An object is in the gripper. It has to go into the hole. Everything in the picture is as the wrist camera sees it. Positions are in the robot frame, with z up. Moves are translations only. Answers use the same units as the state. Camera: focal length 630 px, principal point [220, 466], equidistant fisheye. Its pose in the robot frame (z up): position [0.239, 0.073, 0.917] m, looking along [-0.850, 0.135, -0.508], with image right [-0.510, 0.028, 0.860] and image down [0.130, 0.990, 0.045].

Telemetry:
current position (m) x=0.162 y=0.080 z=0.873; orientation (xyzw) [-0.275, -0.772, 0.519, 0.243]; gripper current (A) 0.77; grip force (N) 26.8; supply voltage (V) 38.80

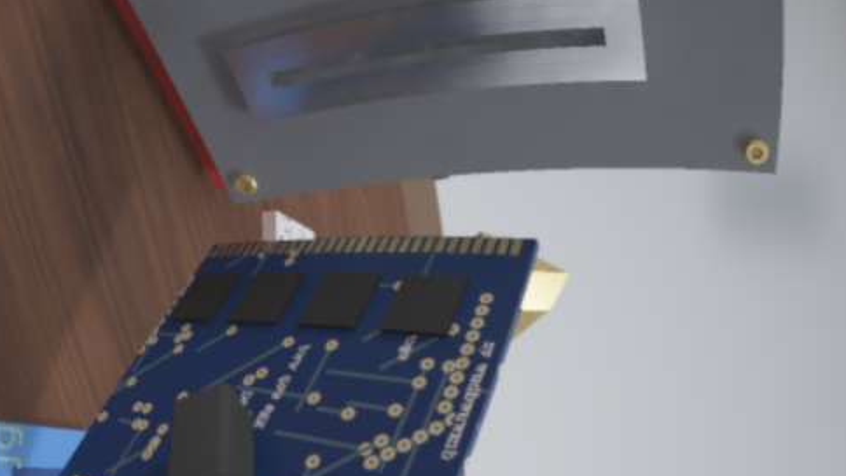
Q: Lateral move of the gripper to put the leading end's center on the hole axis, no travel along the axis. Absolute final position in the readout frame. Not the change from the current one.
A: x=0.176 y=0.067 z=0.888
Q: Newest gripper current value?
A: 0.77 A
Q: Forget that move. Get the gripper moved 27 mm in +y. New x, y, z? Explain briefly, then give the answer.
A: Now at x=0.162 y=0.080 z=0.873
Move by x=0.000 y=0.027 z=0.000
x: 0.162 + 0.000 = 0.162
y: 0.080 + 0.027 = 0.107
z: 0.873 + 0.000 = 0.873
Answer: x=0.162 y=0.107 z=0.873
